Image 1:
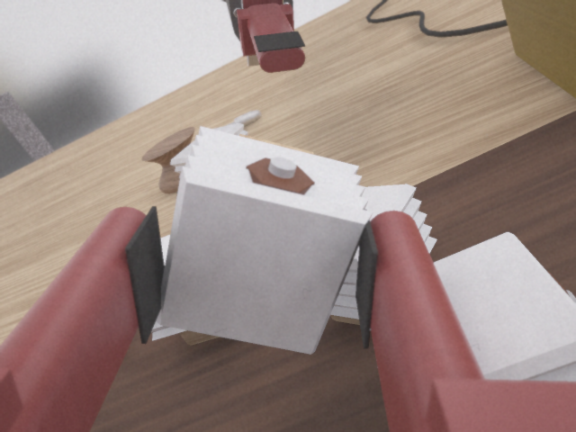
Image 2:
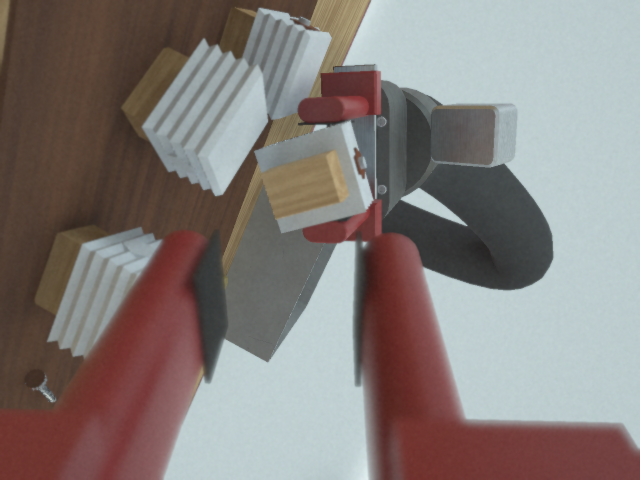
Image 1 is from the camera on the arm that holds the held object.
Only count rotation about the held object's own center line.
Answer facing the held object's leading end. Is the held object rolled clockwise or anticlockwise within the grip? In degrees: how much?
Anticlockwise, 15 degrees

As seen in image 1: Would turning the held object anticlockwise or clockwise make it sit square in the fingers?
Anticlockwise

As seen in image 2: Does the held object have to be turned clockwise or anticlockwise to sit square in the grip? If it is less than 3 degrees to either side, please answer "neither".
Clockwise

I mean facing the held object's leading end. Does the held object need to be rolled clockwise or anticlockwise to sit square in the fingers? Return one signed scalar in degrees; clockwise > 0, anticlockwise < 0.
15
